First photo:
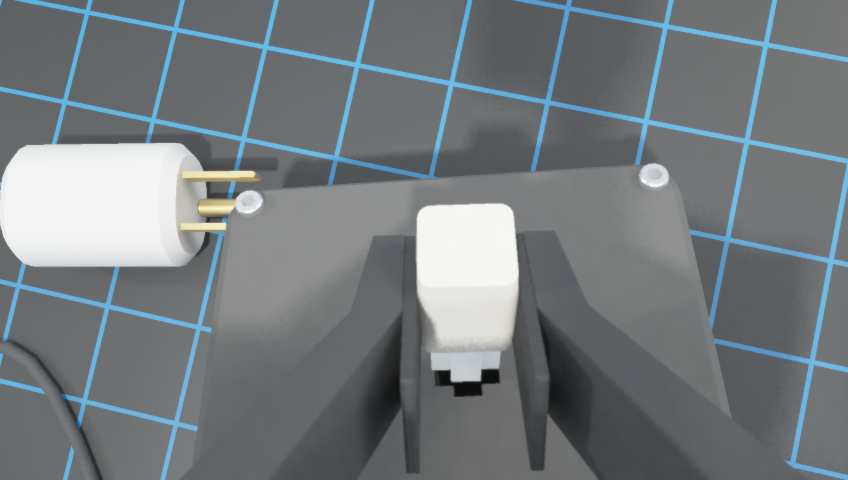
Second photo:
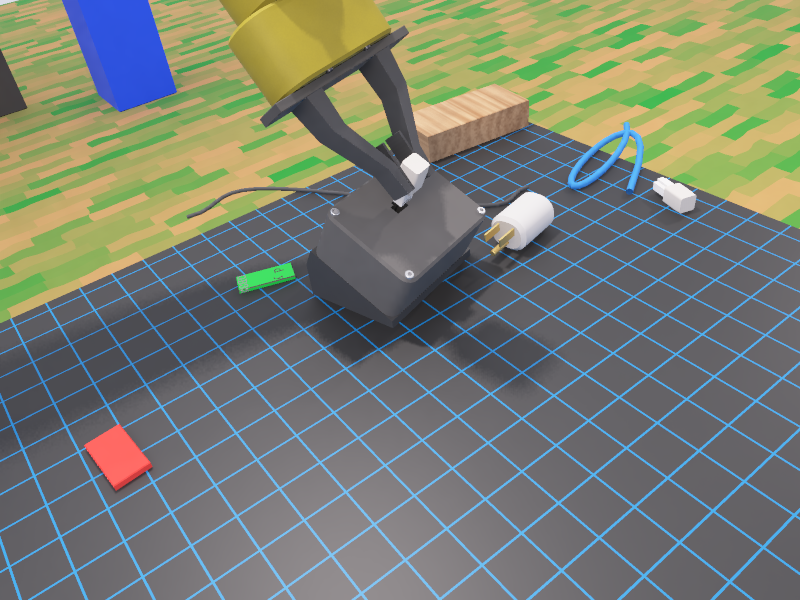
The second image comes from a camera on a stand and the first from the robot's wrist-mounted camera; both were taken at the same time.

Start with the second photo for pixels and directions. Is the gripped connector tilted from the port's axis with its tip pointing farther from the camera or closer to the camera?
Farther

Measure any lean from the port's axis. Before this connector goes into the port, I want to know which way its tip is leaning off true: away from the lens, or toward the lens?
Away from the lens

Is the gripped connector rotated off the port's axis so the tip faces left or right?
Right

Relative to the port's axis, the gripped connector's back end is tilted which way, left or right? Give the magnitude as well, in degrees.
2° left

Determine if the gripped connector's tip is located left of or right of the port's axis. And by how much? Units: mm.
0.0 mm
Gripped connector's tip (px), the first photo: (464, 352)
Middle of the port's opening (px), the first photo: (466, 367)
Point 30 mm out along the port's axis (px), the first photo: (457, 286)
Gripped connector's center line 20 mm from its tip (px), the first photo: (465, 298)
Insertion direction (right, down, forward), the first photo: [0.10, 0.54, 0.84]
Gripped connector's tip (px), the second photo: (402, 199)
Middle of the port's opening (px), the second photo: (399, 206)
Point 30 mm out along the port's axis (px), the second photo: (412, 175)
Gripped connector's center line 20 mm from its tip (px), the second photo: (409, 180)
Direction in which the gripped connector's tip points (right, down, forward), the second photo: [-0.24, 0.51, 0.83]
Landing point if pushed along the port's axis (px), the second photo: (399, 206)
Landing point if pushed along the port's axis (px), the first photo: (466, 367)

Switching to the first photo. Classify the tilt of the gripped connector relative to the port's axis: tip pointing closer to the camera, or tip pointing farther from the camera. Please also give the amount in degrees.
1° farther
